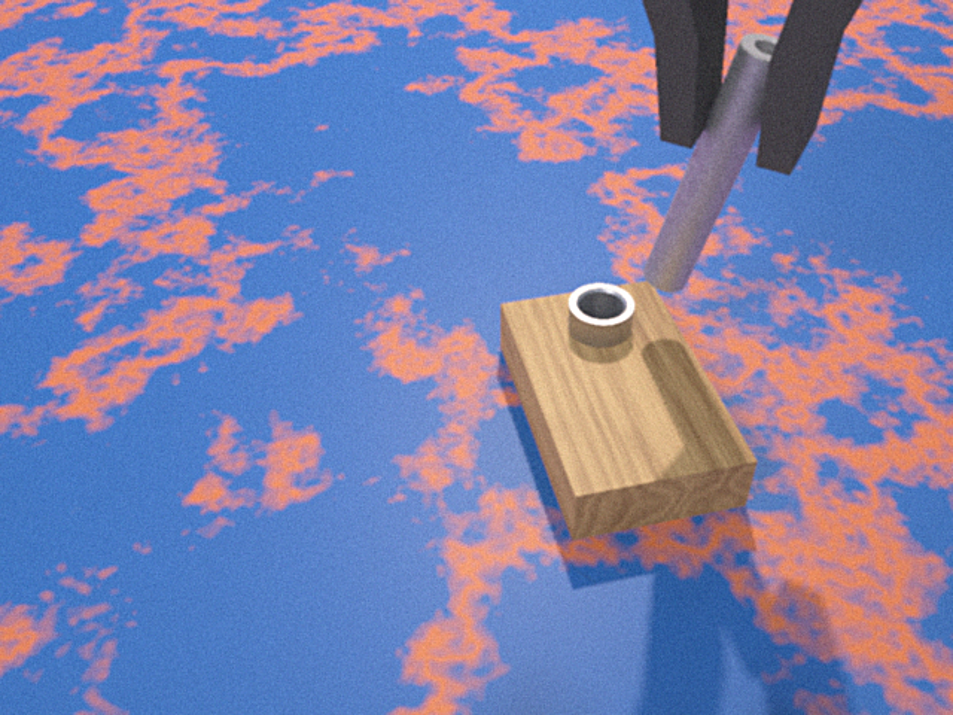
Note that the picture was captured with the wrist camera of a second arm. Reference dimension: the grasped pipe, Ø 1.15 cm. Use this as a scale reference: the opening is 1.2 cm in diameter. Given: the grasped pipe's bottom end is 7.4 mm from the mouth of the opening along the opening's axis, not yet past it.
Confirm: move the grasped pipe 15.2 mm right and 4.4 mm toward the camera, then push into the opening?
No. That move goes the wrong way. Swing the grasped pipe's top 12 degrees left and 4 degrees away from the camera, pivoting on its tip. Move the grasped pipe 15.2 mm left and 4.4 mm toward the camera. Then guide it straight in.
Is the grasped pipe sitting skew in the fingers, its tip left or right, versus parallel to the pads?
left
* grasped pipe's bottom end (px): (664, 276)
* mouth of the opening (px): (601, 303)
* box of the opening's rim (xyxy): [578, 289, 624, 318]
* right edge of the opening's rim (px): (624, 306)
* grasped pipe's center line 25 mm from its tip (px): (698, 200)
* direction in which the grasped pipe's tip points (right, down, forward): [-0.19, 0.65, 0.74]
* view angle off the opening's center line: 51 degrees
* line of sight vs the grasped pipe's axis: 51 degrees
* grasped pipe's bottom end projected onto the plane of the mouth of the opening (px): (661, 299)
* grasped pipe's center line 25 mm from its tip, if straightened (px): (676, 192)
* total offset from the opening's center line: 15.8 mm
